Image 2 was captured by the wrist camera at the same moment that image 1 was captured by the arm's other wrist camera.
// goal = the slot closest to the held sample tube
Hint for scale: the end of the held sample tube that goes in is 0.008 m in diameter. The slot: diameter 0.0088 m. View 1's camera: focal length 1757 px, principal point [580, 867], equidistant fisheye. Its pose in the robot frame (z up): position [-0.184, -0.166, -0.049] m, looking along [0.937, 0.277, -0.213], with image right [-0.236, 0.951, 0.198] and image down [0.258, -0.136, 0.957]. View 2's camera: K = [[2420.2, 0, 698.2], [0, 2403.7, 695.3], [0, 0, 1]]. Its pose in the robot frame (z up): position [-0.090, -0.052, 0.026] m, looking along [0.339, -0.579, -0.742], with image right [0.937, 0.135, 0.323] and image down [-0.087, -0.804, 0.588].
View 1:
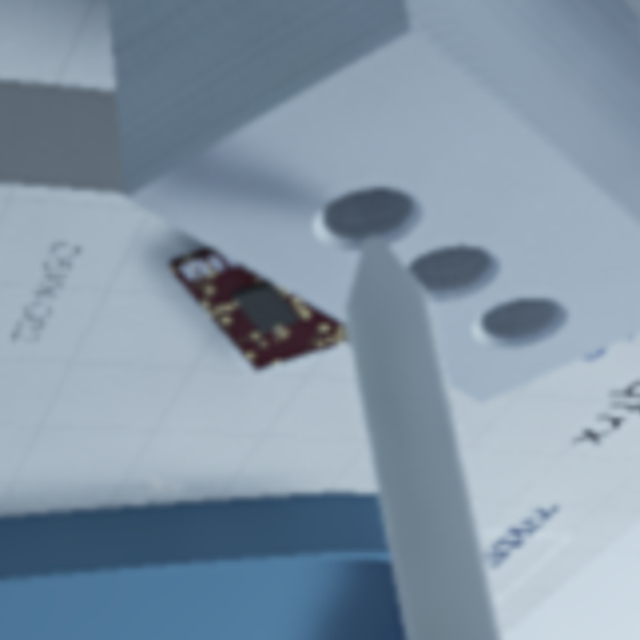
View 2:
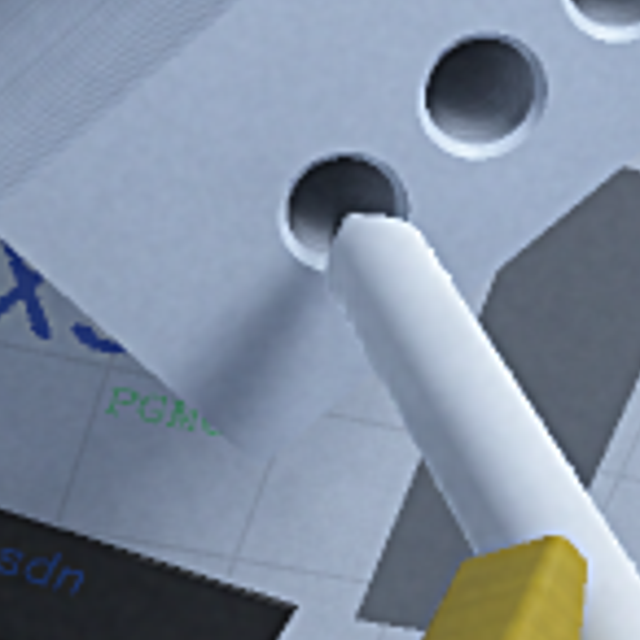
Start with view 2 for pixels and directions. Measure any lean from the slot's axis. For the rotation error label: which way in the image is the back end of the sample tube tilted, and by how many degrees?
Right, 2°
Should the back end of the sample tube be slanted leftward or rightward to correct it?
It should be slanted leftward.
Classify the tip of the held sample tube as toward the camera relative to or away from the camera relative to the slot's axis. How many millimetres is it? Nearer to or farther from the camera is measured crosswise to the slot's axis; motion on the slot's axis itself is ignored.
0.1 mm toward
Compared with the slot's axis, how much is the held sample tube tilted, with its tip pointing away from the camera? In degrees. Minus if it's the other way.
0
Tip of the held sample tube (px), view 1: [373, 242]
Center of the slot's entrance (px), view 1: [368, 219]
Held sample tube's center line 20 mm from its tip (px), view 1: [412, 429]
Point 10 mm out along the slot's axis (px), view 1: [384, 307]
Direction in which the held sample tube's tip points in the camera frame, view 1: [-0.21, -0.96, 0.18]
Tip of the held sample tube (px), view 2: [354, 225]
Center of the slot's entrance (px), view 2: [344, 213]
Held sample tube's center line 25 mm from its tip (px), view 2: [443, 376]
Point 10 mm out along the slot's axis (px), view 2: [373, 272]
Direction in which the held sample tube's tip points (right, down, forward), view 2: [-0.35, -0.57, 0.74]
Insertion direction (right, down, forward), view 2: [-0.32, -0.59, 0.74]
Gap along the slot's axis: 2.5 mm
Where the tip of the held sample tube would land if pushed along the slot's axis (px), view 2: [347, 211]
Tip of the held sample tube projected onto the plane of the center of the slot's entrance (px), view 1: [369, 220]
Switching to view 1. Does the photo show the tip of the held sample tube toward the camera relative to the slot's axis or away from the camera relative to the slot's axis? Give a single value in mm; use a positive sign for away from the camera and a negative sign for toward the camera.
0.2
